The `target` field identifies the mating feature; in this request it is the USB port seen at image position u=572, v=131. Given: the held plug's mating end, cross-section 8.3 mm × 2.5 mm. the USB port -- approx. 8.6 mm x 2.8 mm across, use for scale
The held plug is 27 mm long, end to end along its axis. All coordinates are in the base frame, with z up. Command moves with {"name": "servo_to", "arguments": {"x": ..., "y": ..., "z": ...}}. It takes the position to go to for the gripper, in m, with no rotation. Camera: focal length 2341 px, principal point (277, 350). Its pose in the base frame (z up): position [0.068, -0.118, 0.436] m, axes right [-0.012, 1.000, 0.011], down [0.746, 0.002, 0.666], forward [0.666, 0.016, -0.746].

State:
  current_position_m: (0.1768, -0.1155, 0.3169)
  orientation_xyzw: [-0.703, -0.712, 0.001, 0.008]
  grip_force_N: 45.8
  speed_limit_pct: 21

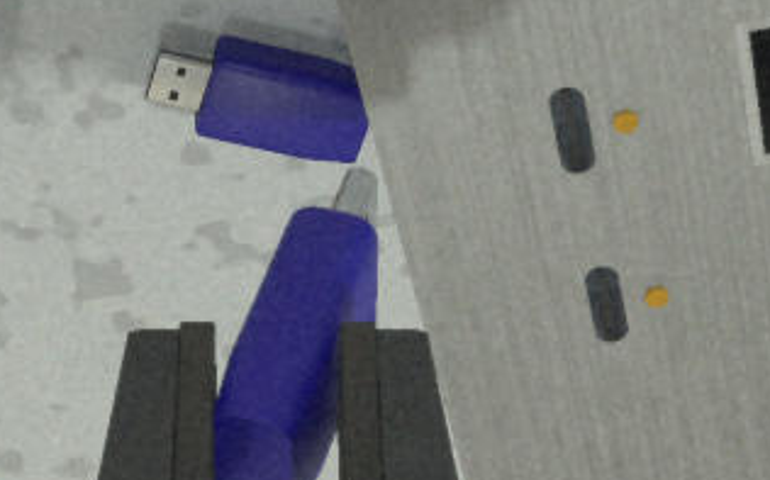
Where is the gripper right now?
(0.1768, -0.1155, 0.3169)
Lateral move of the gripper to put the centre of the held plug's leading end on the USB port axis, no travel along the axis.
{"name": "servo_to", "arguments": {"x": 0.1789, "y": -0.0983, "z": 0.3169}}
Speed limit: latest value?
21%
